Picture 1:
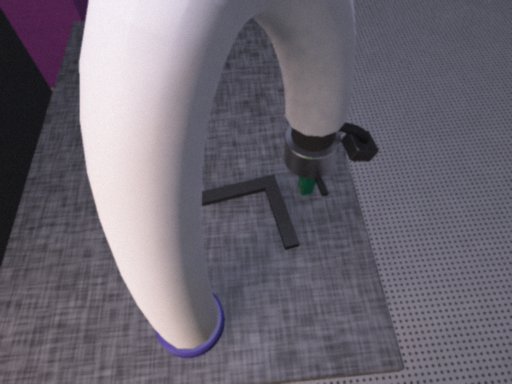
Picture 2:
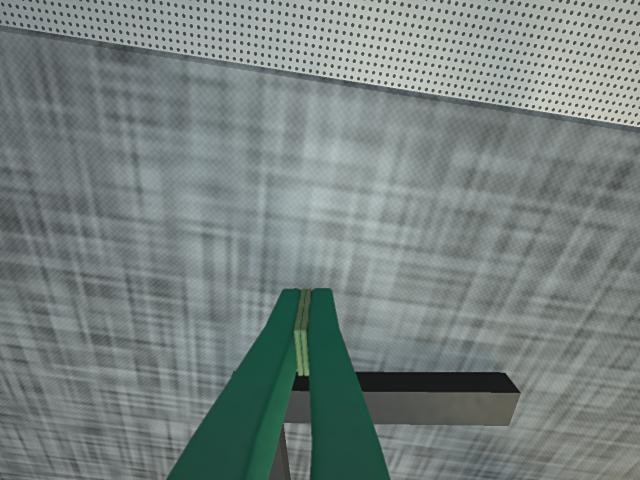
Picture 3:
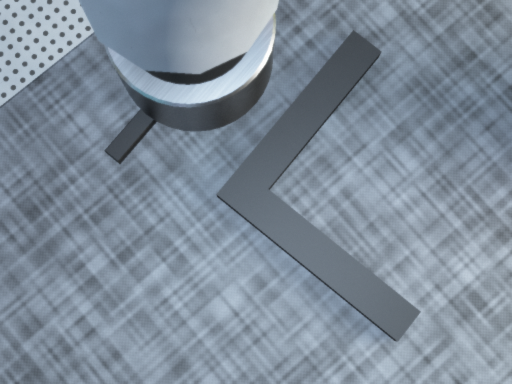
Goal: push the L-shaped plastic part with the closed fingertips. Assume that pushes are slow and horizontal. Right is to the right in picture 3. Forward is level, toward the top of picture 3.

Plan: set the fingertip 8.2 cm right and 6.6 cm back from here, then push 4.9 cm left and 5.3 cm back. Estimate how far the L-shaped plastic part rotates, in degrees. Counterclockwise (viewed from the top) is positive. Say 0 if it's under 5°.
-19
